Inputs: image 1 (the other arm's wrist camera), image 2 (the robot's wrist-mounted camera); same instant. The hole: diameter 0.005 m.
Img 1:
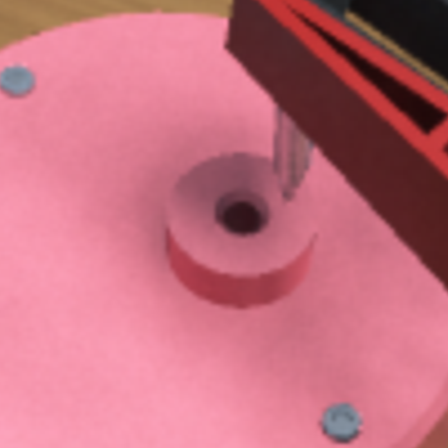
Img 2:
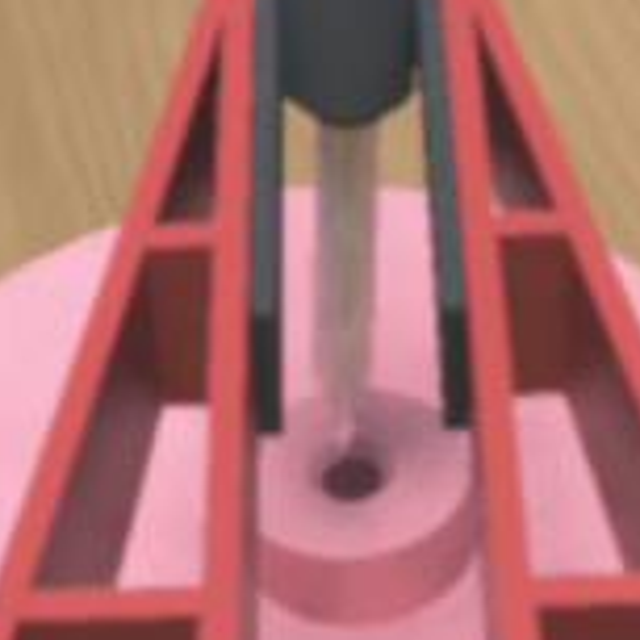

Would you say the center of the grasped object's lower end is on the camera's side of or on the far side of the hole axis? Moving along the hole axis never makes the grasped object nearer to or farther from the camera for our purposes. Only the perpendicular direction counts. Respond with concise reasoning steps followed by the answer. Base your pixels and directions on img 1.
Img 1: tip at (287, 201), hole at (242, 212)
Img 2: tip at (341, 447), hole at (351, 469)
Let g be the gap along the axis, d the offset away from img 1's camera, and s the offset to the right in img 1
s ≈ 5.4 mm
In img 1 it looks 1.8 mm out along the axis: 0.58 g + 0.81 d - 0.02 s = 1.8
In img 2 it looks -0.5 mm across the axis (right is positive): 0.85 d + 0.53 s = -0.5
Solving: g = 8.8 mm, d = -4.0 mm
=> Camera's side
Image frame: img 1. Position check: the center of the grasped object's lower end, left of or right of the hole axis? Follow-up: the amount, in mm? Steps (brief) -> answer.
Tip at (287, 201), hole at (242, 212)
Gap along the axis ≈ 8.8 mm
Pushed straight in, it lands at (283, 242)
Its miss has a component of 43.4 px right
Scale that way ≈ 7.98 px/mm
Offset = 43.4 / 7.98 = 5.4 mm
=> Right, 5.4 mm
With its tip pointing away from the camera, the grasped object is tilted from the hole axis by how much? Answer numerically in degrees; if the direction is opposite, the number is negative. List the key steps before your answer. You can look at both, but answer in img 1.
If it were straight, the grasped object would be seen about 36° from end-on
It's seen about 44° from end-on
Its rear end leans 44 - 36 = 8° away from the camera, so its tip points towards the camera
=> -8
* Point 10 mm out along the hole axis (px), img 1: (246, 165)
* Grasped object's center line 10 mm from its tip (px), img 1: (293, 142)
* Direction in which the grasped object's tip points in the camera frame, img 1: [-0.07, 0.69, 0.72]
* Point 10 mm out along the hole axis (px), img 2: (339, 374)
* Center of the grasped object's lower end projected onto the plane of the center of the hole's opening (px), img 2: (352, 531)
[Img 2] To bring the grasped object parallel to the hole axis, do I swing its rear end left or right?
Left
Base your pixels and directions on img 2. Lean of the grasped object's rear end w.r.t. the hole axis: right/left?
Right
